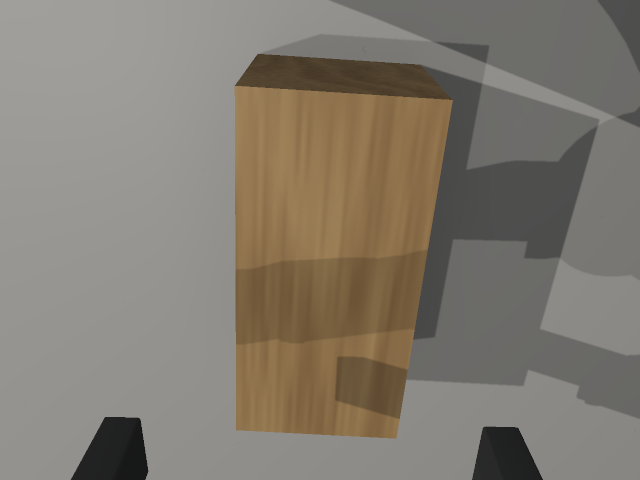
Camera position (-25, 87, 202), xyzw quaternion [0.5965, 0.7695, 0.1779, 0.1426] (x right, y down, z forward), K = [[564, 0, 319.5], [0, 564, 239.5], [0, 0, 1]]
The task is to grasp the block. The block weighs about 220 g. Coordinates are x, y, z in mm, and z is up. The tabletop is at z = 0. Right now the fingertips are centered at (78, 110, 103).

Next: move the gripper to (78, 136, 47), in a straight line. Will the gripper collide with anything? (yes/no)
yes

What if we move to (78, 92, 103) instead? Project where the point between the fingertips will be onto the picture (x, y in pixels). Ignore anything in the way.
(237, 436)

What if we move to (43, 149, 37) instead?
(456, 237)

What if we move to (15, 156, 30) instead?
(506, 157)

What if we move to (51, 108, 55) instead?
(329, 259)

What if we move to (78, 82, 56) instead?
(224, 315)

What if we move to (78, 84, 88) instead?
(215, 388)
